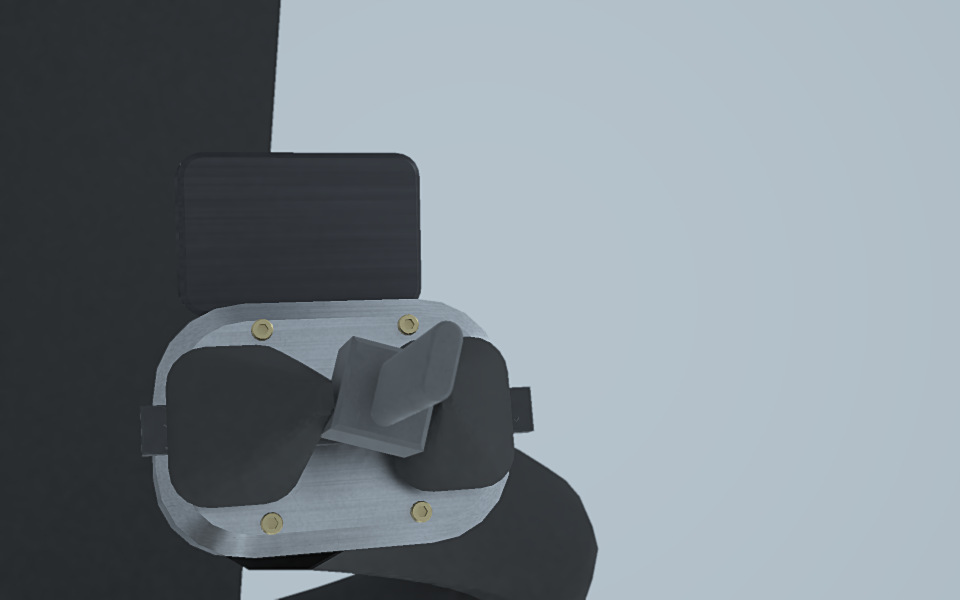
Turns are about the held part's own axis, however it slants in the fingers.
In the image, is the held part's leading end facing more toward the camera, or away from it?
Toward

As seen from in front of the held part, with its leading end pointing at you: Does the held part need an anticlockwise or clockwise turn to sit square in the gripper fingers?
Anticlockwise
